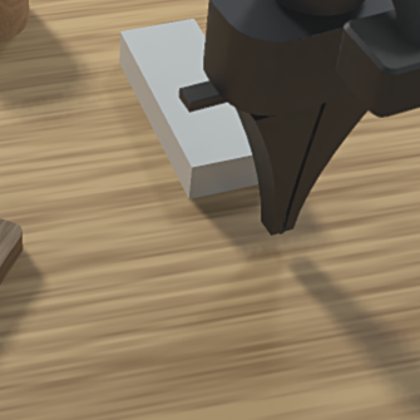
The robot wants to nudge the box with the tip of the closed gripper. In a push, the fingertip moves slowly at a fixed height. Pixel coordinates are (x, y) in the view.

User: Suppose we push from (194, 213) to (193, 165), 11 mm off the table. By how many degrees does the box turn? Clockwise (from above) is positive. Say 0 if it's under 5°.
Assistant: 0
